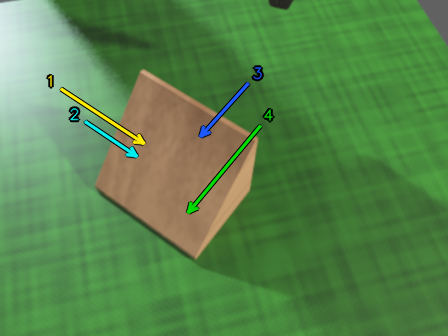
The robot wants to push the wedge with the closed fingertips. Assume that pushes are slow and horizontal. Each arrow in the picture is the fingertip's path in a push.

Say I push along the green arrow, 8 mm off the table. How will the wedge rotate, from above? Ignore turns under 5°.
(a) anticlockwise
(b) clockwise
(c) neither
b
